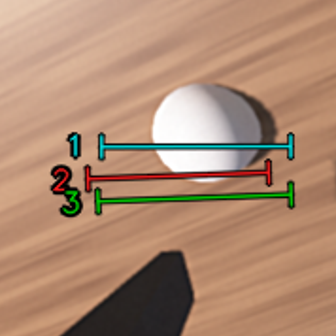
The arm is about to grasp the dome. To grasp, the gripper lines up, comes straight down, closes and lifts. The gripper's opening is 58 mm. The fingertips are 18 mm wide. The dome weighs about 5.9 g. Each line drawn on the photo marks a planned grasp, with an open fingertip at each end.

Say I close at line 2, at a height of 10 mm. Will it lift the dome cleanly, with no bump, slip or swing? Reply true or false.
false
